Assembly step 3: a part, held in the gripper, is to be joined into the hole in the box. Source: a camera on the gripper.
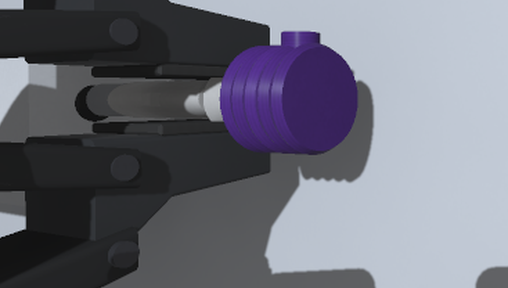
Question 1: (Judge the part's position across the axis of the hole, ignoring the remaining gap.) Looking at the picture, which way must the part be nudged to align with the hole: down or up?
Down

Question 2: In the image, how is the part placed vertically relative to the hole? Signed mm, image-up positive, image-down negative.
+0.8 mm

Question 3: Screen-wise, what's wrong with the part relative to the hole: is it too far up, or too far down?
It's too far up on the screen.

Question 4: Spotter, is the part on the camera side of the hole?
No

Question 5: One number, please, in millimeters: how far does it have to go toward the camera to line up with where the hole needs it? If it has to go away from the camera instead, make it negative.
+1.5 mm

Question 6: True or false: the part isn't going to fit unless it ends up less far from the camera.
True

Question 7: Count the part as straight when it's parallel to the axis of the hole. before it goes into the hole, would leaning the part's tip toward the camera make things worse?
yes

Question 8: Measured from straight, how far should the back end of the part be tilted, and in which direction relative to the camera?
2.3°, toward the camera
